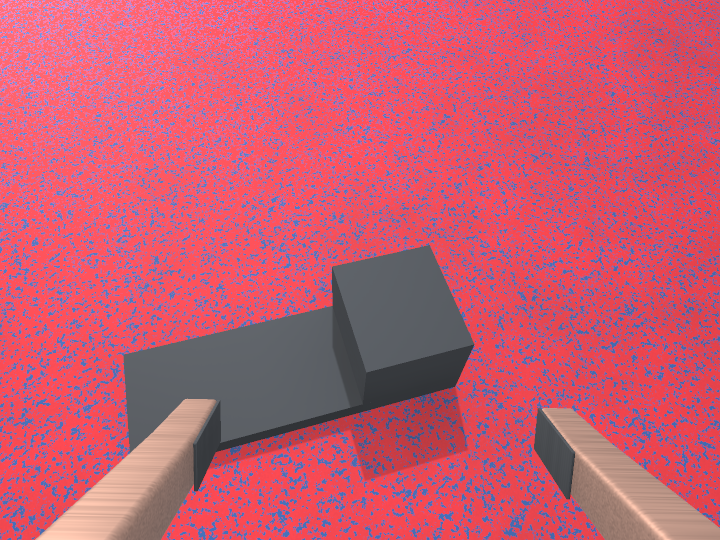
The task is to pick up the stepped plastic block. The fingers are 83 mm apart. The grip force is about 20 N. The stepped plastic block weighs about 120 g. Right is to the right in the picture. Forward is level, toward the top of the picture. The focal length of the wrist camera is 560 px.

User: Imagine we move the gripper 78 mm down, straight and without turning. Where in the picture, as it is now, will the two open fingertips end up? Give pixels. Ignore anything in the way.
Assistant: (255, 491) and (474, 495)

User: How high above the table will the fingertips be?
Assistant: 13 mm

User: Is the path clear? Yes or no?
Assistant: Yes

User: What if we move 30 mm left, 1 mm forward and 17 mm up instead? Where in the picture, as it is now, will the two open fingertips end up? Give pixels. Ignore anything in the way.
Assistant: (80, 391) and (431, 400)

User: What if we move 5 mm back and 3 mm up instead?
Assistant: (216, 435) and (542, 443)
